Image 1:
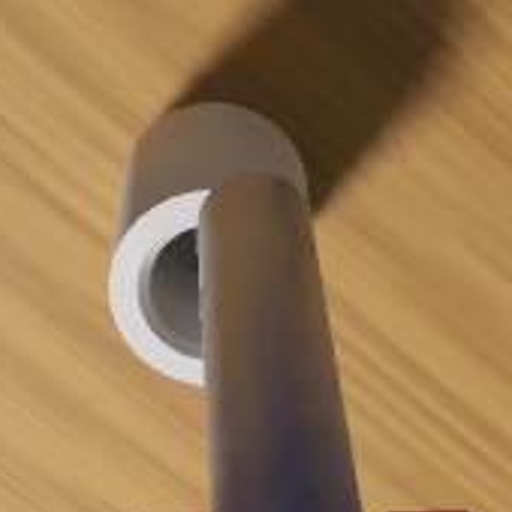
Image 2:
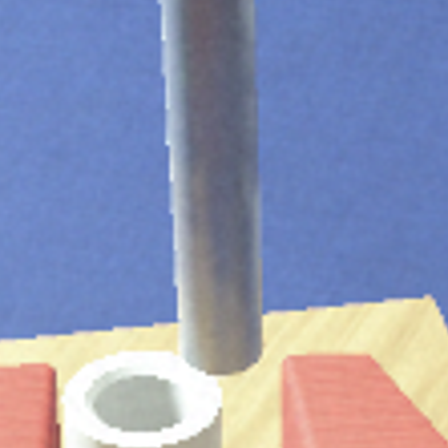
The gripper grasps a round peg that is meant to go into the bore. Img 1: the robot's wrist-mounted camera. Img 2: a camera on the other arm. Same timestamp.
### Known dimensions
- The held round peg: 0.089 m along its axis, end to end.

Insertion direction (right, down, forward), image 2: [0.02, 0.81, 0.58]
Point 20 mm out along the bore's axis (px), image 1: (214, 365)
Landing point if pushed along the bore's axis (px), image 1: (252, 194)
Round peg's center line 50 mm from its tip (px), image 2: (209, 52)
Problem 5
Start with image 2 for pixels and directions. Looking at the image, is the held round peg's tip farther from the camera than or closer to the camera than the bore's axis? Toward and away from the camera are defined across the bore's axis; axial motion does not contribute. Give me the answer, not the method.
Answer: Closer
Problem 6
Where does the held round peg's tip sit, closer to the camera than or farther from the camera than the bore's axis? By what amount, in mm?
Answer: Closer, 1.3 mm
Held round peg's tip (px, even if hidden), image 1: (253, 220)
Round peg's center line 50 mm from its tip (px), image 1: (279, 452)
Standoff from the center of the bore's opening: 7.8 mm
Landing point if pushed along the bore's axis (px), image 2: (222, 401)
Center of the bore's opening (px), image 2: (142, 397)
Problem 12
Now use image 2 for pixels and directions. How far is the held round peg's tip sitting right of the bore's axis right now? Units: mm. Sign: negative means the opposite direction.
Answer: 11.8
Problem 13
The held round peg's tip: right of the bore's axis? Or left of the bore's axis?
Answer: Right
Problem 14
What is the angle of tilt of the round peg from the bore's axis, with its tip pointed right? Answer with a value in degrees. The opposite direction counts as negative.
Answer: 2
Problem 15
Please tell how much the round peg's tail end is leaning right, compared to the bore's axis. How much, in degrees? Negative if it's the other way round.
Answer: -2
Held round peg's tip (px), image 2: (222, 358)
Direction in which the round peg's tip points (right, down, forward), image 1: [-0.05, -0.51, 0.86]
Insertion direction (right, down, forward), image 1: [-0.02, -0.48, 0.88]
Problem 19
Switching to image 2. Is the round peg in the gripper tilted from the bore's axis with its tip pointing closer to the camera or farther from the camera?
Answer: Farther
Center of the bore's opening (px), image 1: (214, 290)
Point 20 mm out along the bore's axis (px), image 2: (138, 284)
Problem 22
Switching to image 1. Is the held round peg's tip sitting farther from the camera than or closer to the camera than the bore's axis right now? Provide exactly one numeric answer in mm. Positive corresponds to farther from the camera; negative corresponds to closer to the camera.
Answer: -11.0
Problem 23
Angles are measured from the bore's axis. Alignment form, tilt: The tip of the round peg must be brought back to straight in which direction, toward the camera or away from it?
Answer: The tip must be brought back 2° away from the camera.
